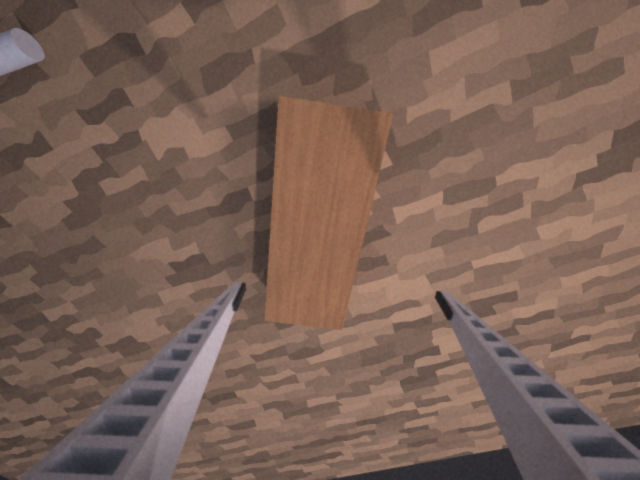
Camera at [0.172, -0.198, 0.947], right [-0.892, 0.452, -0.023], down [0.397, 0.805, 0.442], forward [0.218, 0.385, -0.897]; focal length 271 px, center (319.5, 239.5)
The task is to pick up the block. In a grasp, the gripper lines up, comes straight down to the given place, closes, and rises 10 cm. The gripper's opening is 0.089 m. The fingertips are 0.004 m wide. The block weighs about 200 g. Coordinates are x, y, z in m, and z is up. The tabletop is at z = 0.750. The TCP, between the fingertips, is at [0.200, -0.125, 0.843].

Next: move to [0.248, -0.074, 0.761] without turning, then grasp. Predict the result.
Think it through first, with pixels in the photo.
Open fingertips: [259, 293] and [363, 298]
Their height above the table: 0.011 m
Way in: clear.
The fingers overlap it by 0.023 m from their tips.
Width at the pads: 0.062 m
Once gripped, the pads press on it about 5° from head-on.
Weight: about 200 g
Center of mass: [317, 226], 0.068 m horizontally from the middle of where it's gripped
The pads can hold that.
Answer: It's held firmly, and lifts cleanly.

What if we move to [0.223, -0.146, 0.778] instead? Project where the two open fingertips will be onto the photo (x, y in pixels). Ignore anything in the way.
[227, 217] and [359, 222]

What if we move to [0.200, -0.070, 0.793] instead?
[308, 301] and [432, 306]
